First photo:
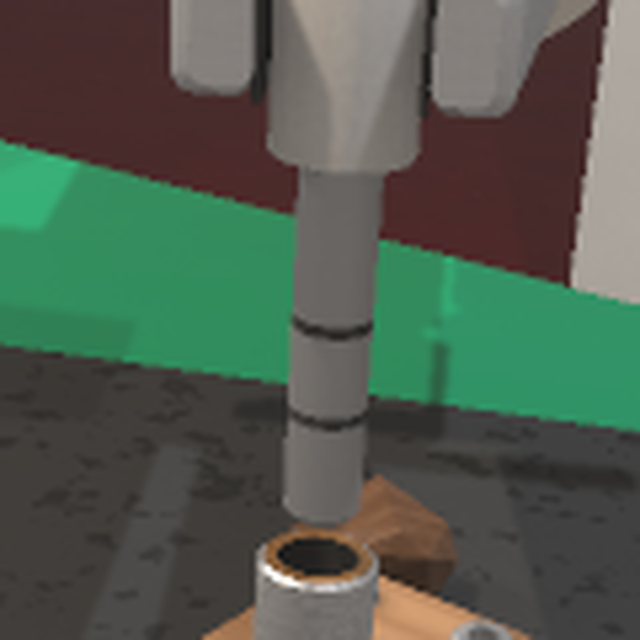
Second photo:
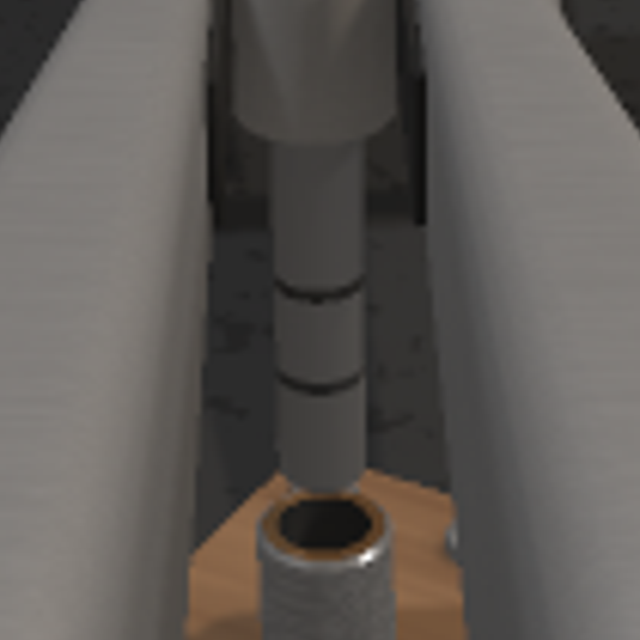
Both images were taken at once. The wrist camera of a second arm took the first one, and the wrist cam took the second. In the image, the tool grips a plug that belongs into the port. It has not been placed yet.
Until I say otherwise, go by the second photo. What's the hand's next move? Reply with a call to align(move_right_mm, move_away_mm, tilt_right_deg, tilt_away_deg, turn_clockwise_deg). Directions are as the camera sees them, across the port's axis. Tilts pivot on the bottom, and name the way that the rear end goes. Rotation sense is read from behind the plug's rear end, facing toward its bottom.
align(0.0, -0.2, -1, 0, 0)
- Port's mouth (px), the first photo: [318, 557]
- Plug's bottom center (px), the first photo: [321, 515]
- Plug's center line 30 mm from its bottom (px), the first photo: [342, 150]
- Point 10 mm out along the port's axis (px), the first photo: [326, 447]
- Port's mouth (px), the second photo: [324, 524]
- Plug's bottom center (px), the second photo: [322, 477]
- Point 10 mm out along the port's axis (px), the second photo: [320, 408]
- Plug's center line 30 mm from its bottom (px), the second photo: [315, 109]
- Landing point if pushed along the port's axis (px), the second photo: [324, 522]
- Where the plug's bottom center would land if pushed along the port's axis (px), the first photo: [318, 558]
